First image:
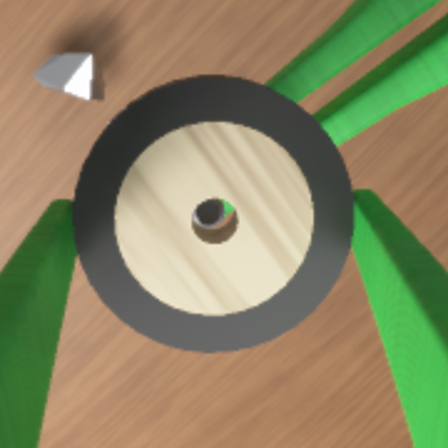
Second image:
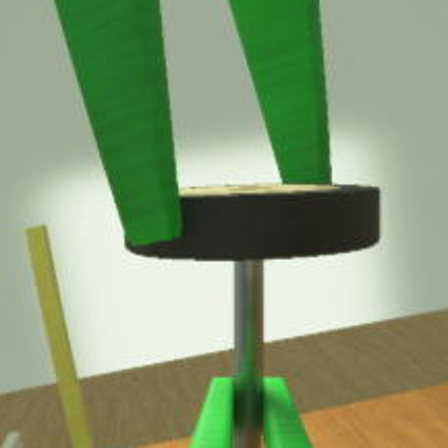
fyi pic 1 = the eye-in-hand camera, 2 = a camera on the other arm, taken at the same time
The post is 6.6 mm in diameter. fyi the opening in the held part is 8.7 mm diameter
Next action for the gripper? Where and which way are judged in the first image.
Move the held part 1.3 mm down in the image. Then slide it straight on.
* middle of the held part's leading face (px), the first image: [211, 207]
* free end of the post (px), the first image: [208, 213]
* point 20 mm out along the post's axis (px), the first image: [210, 237]
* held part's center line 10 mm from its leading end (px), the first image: [214, 220]
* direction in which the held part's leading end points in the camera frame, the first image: [-0.03, -0.24, 0.97]
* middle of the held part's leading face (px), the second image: [252, 242]
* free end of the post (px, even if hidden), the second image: [249, 246]
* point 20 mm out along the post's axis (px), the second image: [249, 150]
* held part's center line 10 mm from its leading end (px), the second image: [250, 193]
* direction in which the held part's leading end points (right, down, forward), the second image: [0.04, 0.94, 0.34]
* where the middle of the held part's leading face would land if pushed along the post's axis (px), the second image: [252, 247]
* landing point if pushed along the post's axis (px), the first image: [211, 206]
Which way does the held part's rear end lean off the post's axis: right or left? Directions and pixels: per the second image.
left
